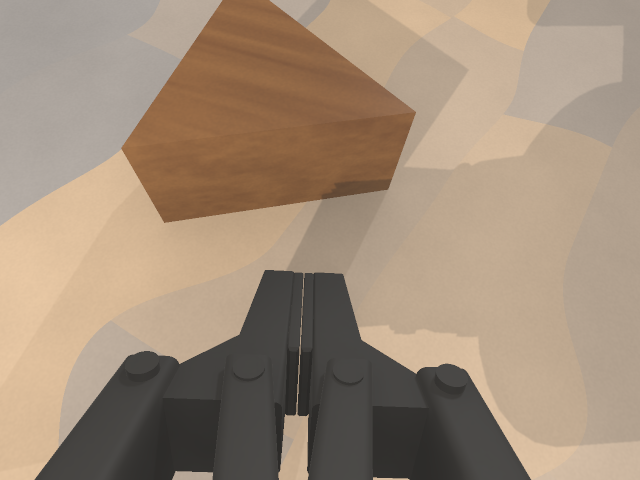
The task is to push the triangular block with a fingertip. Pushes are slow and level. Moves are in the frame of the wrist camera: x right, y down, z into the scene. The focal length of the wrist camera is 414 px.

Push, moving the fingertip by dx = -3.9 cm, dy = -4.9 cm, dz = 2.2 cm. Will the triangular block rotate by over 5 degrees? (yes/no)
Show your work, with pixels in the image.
The push goes from (302, 302) to (167, 114).
In the image, it goes mostly up.
The center of mass is at (265, 118). Projected to the push's height, it's at (266, 132).
The push's line passes left of the center of mass.
Pushing up, left of the center of mass, turns it clockwise.
Answer: yes

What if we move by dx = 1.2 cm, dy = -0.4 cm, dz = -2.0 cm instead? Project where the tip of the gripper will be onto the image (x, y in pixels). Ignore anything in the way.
(365, 298)

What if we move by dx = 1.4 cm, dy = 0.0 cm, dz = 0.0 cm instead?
(365, 302)

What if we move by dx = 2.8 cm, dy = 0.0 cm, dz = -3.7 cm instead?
(496, 344)

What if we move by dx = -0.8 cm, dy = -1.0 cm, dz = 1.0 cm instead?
(272, 257)
